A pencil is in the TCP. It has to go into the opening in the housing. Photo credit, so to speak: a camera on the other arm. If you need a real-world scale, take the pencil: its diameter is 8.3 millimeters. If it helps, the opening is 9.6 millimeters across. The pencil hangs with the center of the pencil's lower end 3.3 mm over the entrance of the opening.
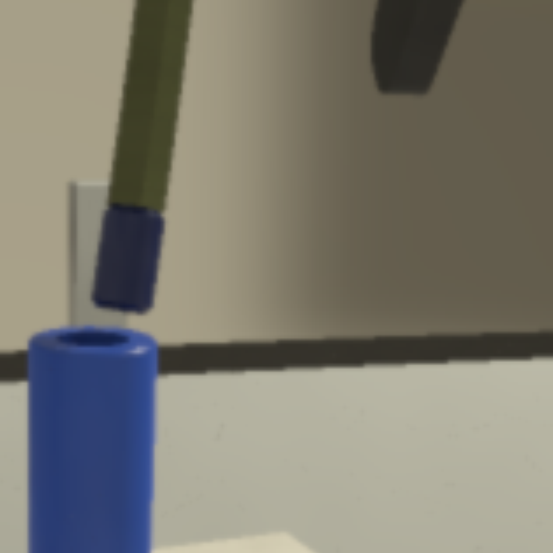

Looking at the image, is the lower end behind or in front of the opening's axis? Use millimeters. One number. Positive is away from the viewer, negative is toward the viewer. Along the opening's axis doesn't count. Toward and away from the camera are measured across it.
2

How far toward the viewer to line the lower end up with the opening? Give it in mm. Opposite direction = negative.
2

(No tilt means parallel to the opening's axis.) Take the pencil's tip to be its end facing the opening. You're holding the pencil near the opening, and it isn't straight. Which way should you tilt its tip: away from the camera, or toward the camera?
away

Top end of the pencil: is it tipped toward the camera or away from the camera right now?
away

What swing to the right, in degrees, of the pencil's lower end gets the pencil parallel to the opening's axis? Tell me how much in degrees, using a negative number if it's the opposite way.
8

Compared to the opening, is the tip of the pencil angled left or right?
Left.

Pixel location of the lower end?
(120, 311)

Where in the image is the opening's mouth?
(93, 338)

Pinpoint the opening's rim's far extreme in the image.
(93, 331)

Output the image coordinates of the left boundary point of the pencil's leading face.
(97, 307)

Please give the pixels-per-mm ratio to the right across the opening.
7.6

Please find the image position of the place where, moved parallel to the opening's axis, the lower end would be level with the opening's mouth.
(120, 336)
